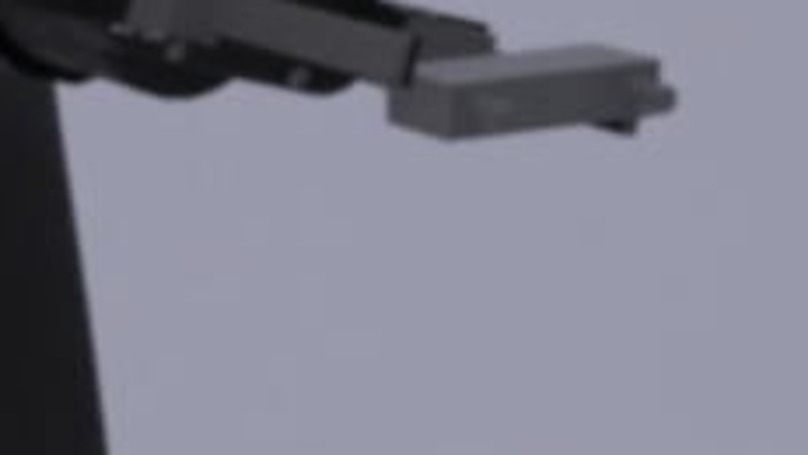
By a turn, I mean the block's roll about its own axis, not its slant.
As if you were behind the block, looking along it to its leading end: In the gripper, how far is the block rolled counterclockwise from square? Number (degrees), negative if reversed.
-16
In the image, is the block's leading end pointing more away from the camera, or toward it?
Toward
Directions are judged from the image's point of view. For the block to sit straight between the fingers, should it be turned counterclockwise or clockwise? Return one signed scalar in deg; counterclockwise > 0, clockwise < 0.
-16
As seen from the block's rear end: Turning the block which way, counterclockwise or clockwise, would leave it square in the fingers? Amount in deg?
Counterclockwise, 16 degrees
